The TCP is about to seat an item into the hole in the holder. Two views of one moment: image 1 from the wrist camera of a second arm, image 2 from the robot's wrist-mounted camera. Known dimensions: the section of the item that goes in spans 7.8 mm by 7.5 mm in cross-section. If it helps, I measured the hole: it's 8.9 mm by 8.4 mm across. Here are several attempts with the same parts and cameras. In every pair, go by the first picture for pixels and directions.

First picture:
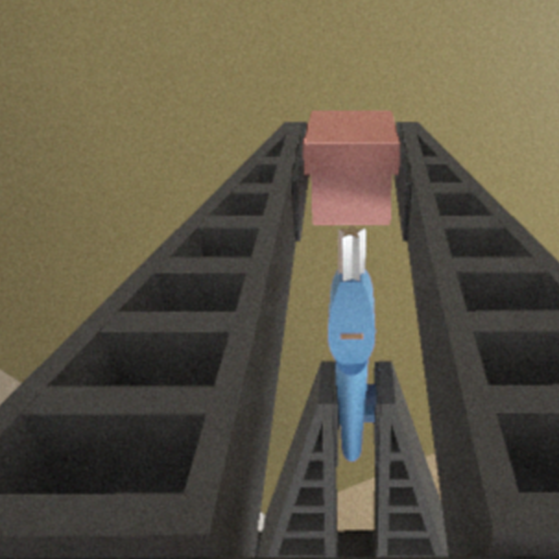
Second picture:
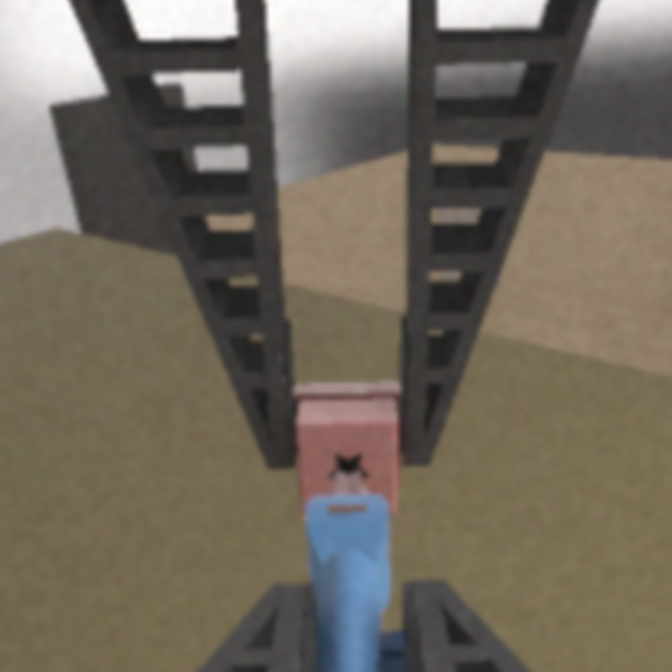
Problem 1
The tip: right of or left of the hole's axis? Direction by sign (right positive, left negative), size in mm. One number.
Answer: 0.0

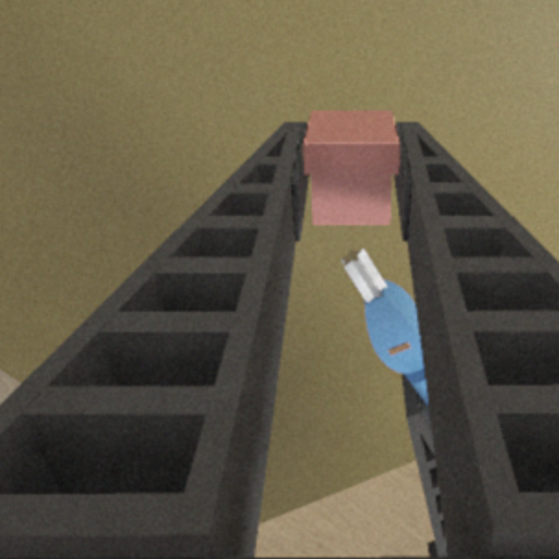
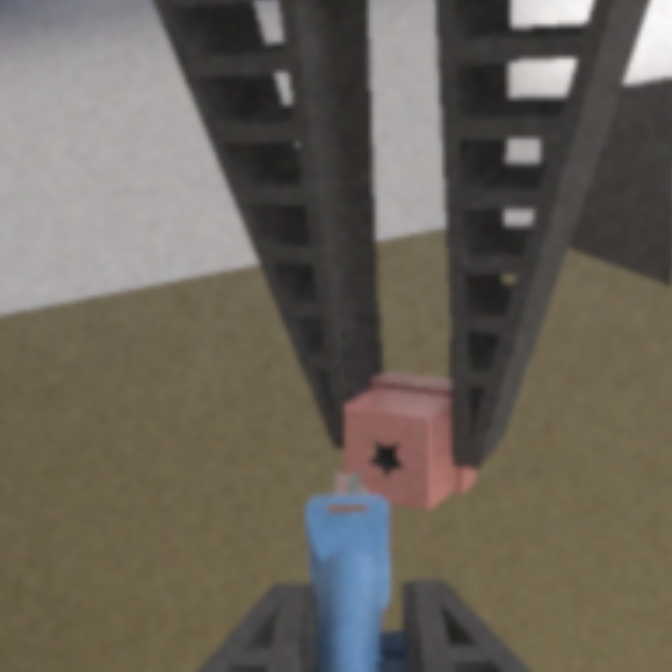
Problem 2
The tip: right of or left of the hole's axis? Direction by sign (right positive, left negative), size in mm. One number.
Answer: 0.0
